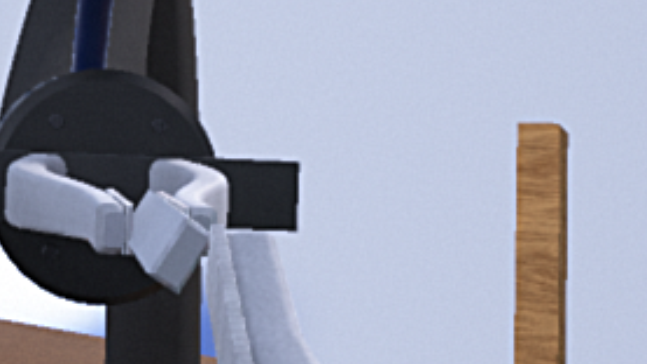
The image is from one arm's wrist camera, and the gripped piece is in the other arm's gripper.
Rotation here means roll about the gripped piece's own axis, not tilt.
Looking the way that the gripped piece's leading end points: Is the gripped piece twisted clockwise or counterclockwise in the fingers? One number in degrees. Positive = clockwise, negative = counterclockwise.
-32

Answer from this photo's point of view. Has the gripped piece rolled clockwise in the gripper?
yes
